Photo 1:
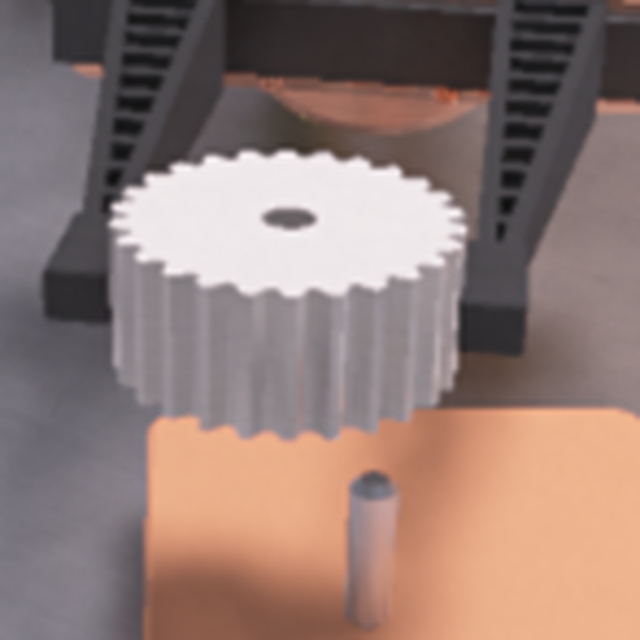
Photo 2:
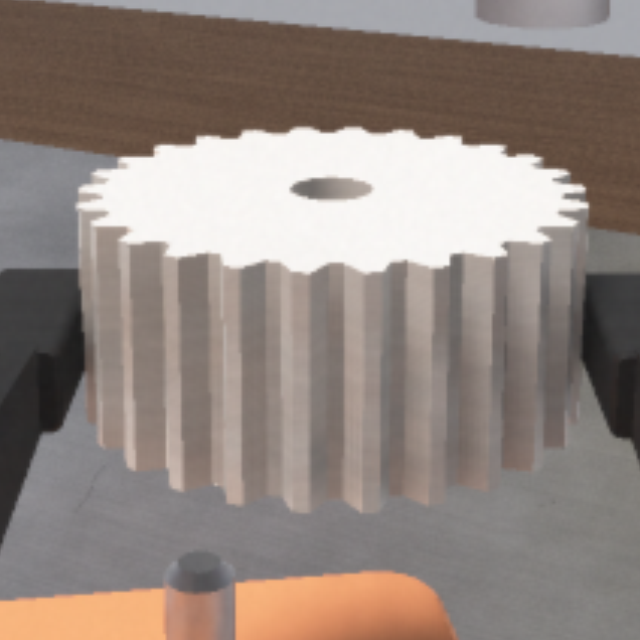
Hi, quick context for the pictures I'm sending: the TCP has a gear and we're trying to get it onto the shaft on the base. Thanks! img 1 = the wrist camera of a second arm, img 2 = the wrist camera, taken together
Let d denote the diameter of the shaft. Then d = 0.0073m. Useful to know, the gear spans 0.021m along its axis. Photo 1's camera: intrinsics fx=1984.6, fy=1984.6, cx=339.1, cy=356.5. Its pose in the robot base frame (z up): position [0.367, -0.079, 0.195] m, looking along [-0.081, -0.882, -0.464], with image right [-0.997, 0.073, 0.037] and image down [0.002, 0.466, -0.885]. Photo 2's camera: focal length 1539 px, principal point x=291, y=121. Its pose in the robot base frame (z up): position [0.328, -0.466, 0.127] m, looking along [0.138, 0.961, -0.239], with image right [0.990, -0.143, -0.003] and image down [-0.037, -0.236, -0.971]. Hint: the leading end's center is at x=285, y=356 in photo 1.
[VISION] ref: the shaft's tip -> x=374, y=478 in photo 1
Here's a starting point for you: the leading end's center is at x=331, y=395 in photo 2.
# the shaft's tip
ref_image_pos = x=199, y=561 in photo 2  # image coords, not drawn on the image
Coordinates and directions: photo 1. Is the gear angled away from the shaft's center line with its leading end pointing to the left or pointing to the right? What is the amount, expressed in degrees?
0°
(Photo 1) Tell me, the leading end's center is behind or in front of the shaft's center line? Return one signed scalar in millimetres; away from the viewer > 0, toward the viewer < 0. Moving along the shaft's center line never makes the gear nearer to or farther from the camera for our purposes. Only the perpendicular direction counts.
+1.4
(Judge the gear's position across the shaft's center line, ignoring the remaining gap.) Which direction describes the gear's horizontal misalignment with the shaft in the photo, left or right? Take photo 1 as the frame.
Left
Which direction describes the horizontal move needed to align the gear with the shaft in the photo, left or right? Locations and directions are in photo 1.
Right
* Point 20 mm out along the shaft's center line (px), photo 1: x=380, y=356
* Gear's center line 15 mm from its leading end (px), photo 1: x=288, y=259
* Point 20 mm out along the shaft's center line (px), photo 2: x=195, y=379
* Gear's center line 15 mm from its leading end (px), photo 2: x=331, y=250
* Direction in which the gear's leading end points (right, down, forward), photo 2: [0.00, 0.97, 0.24]
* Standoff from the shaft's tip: 18.6 mm
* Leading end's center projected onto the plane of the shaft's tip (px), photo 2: x=330, y=564
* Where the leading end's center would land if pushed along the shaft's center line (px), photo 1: x=282, y=469
